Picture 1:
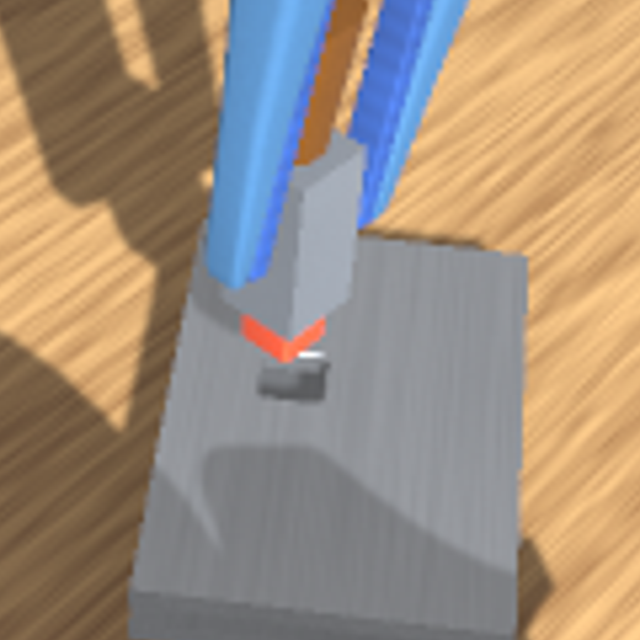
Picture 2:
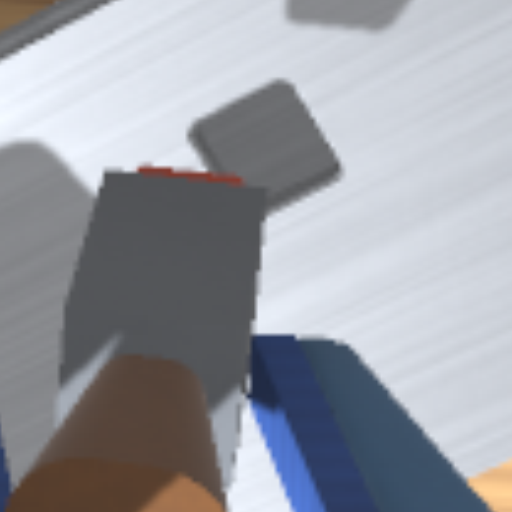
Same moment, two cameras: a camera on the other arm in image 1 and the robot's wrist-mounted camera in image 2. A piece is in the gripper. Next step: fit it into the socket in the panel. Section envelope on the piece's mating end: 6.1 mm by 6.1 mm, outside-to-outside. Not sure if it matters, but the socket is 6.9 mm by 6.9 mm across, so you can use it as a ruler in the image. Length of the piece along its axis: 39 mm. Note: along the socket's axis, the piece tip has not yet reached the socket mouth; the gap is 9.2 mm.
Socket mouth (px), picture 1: [293, 375]
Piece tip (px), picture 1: [282, 335]
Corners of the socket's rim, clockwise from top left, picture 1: [264, 349], [328, 356], [322, 402], [256, 394]
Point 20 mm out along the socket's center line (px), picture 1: [306, 228]
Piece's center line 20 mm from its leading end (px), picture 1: [296, 179]
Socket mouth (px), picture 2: [266, 151]
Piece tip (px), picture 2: [186, 218]
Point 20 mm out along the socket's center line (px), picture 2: [246, 282]
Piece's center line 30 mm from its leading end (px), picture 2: [136, 455]
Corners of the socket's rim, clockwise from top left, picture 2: [186, 129], [287, 77], [345, 173], [245, 223]
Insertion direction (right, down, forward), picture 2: [0.24, -0.29, 0.93]
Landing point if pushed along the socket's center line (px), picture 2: [198, 161]
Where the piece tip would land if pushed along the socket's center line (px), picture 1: [276, 400]

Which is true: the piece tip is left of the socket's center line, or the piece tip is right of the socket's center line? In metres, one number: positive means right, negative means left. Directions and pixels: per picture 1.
-0.0015

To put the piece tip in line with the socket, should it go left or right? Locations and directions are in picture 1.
Right

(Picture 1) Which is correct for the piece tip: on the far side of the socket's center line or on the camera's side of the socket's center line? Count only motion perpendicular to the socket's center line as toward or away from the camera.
Camera's side

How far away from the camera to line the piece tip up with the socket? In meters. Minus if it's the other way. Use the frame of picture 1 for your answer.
0.0038

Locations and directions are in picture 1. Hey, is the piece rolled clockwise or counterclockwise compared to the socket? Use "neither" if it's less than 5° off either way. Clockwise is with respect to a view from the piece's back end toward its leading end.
Clockwise

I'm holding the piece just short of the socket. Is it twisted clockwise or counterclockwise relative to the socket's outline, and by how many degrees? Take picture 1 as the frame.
Clockwise, 35 degrees.

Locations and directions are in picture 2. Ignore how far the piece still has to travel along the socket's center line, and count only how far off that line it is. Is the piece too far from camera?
Yes

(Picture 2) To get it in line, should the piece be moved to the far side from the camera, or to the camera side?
To the camera side, 1.4 mm.

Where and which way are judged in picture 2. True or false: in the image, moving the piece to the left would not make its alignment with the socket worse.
False

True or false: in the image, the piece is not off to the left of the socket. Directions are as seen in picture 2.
False
